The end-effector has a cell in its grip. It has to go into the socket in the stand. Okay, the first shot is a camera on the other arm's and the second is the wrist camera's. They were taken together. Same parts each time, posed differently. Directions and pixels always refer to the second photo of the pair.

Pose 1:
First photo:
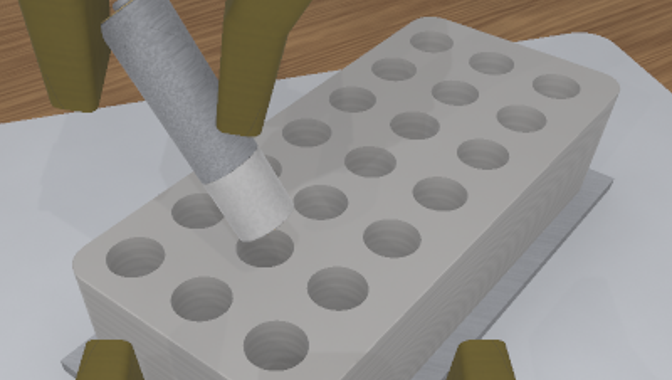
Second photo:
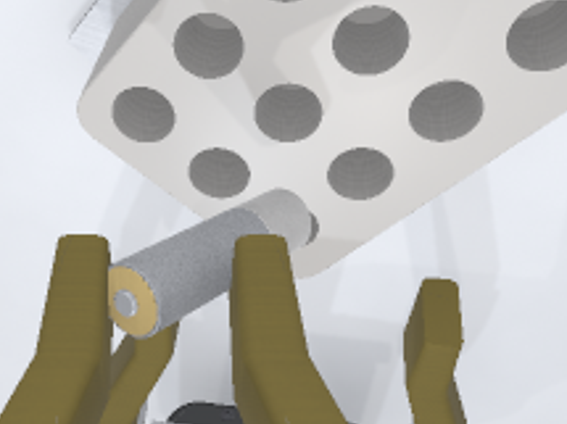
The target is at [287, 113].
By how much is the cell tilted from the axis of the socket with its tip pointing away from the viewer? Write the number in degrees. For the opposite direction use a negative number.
18
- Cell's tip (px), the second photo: [283, 219]
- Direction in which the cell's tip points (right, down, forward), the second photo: [0.65, -0.34, 0.68]
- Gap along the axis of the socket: 20 mm

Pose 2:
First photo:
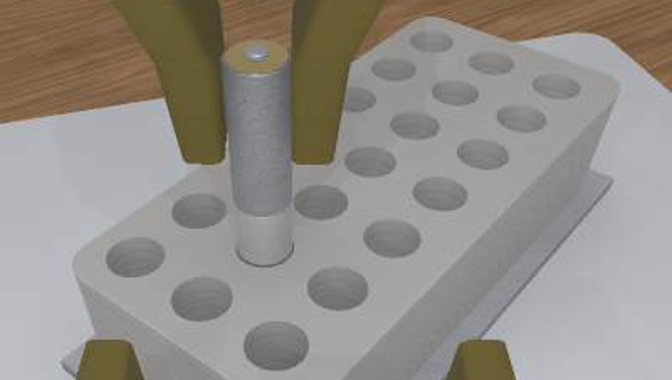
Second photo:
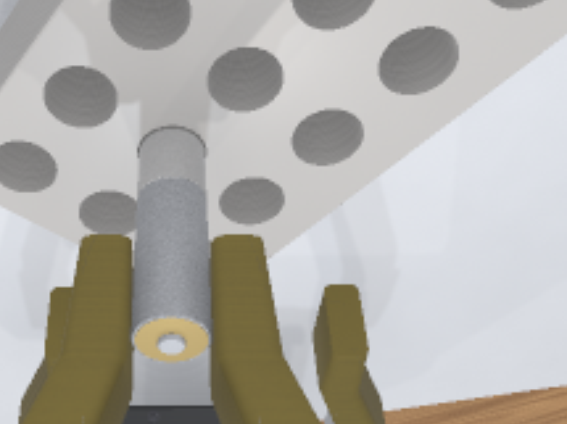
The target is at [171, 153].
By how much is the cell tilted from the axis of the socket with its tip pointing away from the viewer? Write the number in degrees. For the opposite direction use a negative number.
0
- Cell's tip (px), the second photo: [171, 153]
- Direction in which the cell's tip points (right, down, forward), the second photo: [0.01, -0.77, 0.64]
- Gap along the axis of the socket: 0 mm

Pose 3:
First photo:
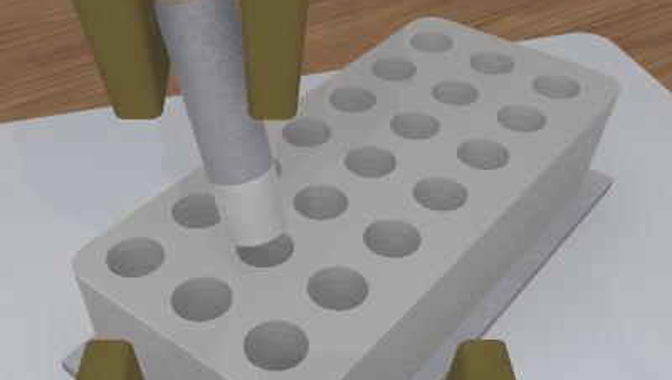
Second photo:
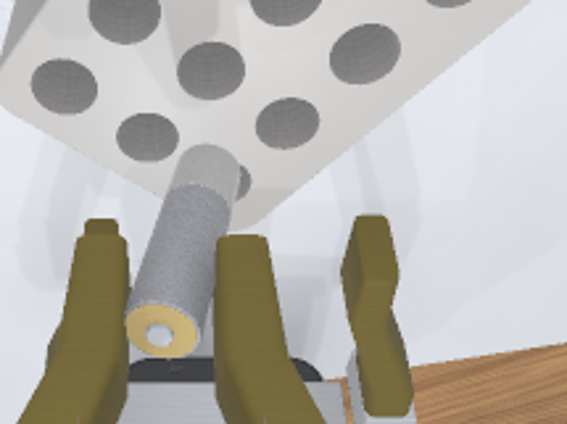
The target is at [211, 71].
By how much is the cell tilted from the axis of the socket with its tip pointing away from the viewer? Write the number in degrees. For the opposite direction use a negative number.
8
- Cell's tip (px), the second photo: [208, 171]
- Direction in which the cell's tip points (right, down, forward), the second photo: [0.22, -0.67, 0.71]
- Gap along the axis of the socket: 17 mm
